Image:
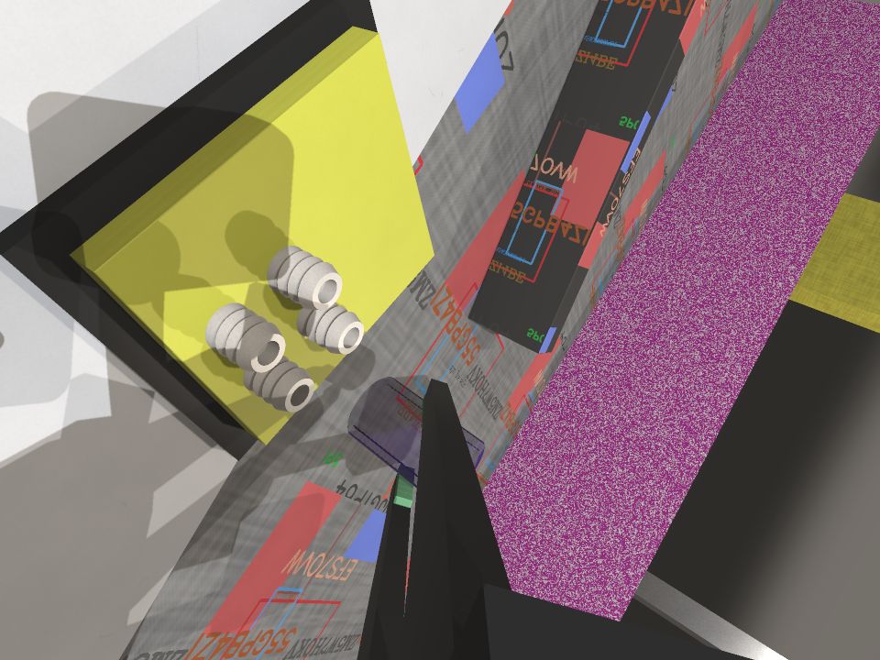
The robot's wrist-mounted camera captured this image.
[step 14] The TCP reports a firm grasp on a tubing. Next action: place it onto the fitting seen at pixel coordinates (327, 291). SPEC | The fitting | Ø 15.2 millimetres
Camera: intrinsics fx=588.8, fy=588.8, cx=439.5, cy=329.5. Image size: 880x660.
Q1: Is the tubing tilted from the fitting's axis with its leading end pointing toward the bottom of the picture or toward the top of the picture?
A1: Up
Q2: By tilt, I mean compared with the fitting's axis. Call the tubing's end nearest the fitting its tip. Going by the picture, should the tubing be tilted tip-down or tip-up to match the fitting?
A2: tip-down
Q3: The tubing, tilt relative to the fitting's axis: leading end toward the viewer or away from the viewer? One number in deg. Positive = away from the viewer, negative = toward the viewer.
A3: -2
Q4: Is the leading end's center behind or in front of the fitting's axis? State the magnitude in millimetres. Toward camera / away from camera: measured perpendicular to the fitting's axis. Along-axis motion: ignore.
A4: 12.5 mm behind
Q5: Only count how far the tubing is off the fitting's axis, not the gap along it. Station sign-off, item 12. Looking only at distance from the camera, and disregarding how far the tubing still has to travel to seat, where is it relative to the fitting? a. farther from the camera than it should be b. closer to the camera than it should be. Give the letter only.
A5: a
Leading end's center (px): [372, 406]
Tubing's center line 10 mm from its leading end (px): [398, 425]
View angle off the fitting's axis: 53°
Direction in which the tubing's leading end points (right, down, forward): [-0.77, -0.49, 0.41]
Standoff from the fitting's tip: 25.6 mm
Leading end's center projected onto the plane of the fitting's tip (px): [310, 366]
